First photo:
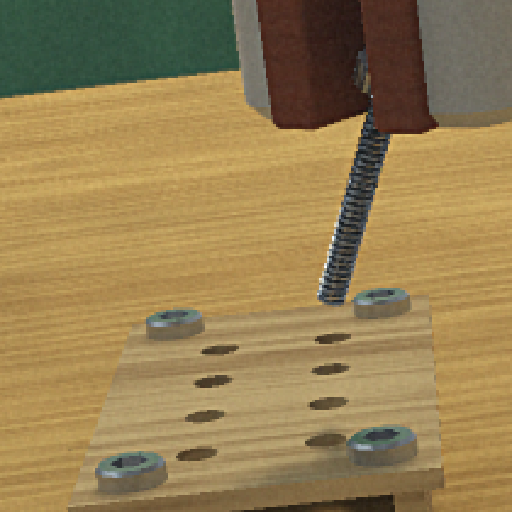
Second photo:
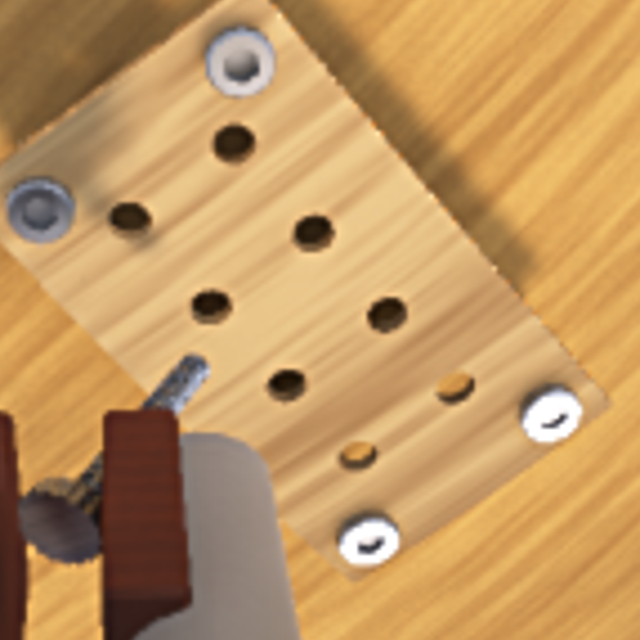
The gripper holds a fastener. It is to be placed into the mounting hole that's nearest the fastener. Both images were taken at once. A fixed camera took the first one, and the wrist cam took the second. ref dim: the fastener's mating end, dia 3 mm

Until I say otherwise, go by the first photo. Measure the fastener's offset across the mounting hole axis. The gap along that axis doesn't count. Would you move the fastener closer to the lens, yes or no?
No
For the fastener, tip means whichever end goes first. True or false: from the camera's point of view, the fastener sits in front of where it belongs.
True
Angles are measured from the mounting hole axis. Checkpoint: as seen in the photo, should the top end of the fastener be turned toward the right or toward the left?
left
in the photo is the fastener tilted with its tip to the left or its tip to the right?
left
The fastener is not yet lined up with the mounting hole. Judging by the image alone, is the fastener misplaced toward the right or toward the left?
Toward the right
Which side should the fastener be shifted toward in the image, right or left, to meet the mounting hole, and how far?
Left, 1.5 mm
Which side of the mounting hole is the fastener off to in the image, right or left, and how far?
Right, 1.5 mm
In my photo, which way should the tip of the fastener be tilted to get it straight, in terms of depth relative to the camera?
Toward the camera
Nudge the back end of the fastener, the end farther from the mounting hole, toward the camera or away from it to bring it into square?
Away from it
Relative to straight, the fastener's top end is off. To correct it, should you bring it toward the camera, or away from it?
away
